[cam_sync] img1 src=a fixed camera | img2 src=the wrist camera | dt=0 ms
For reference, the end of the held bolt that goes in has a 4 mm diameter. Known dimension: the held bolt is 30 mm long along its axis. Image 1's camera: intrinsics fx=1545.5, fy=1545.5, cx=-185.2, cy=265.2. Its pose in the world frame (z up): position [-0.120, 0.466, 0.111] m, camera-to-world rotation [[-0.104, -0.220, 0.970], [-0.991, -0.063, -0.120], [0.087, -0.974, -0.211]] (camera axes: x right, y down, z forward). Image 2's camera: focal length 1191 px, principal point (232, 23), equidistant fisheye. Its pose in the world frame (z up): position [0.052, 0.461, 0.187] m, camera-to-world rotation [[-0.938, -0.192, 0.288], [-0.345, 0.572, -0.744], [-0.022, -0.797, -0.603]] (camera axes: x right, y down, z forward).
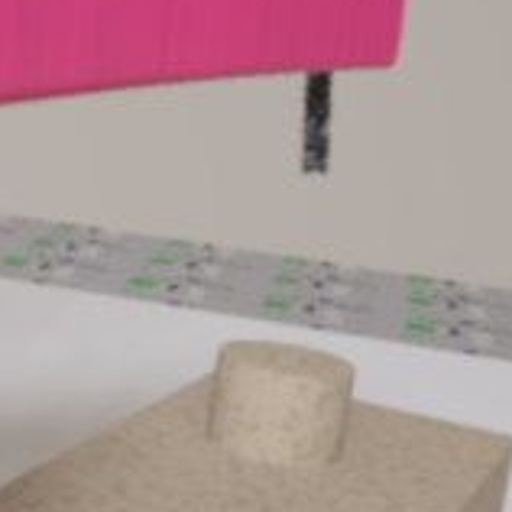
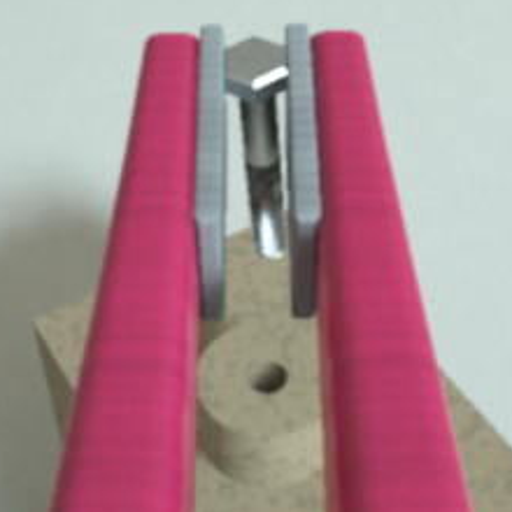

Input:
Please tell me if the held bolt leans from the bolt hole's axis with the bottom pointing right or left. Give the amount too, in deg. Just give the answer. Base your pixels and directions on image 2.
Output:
Right, 3°
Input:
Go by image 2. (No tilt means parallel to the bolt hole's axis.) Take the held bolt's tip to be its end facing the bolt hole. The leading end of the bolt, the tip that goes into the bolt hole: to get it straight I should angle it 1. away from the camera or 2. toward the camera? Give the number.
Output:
2
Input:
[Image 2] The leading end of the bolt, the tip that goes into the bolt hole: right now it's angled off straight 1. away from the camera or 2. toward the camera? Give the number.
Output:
1
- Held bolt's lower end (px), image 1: (314, 173)
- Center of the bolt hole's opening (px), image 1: (286, 358)
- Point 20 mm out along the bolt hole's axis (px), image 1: (308, 219)
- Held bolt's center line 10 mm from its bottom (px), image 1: (317, 100)
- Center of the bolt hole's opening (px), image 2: (267, 377)
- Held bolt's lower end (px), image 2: (269, 245)
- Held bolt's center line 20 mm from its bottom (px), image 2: (260, 130)
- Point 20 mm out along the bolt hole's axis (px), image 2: (267, 279)
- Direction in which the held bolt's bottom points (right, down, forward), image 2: [0.07, 0.73, 0.68]
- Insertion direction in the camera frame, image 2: [0.02, 0.80, 0.60]
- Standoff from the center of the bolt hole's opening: 26.6 mm
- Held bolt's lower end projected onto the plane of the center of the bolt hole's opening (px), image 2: (269, 380)
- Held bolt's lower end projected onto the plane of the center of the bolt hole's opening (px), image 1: (285, 358)
